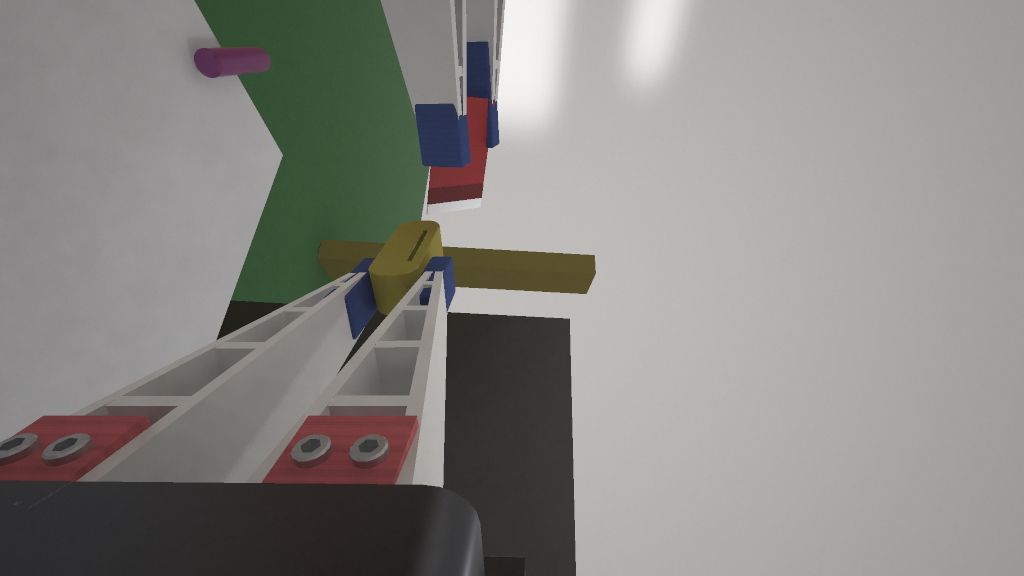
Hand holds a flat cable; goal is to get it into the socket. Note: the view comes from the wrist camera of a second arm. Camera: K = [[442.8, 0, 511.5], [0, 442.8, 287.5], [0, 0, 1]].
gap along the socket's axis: 8 mm
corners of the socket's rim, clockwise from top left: (423, 229), (428, 229), (411, 260), (406, 260)
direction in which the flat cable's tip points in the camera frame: [-0.16, 0.88, 0.44]
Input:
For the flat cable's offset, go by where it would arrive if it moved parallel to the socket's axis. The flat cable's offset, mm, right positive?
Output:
16 mm
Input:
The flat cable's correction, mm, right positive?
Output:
-16 mm
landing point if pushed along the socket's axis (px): (457, 230)
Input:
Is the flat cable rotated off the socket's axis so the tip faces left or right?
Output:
left
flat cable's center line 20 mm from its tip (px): (460, 159)
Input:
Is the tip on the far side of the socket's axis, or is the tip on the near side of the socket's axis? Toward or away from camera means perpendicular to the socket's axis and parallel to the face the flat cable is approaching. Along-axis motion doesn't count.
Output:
far side
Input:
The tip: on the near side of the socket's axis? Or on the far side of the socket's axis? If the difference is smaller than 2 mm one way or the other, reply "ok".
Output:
far side
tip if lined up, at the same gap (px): (414, 223)
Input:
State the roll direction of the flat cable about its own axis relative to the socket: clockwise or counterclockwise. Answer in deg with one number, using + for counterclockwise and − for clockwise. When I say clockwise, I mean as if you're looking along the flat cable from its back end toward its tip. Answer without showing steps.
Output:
-39
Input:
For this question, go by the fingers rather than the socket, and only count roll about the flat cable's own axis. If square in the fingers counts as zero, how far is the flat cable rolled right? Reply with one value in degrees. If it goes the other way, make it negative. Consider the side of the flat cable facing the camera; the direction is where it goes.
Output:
-25
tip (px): (454, 210)
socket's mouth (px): (418, 244)
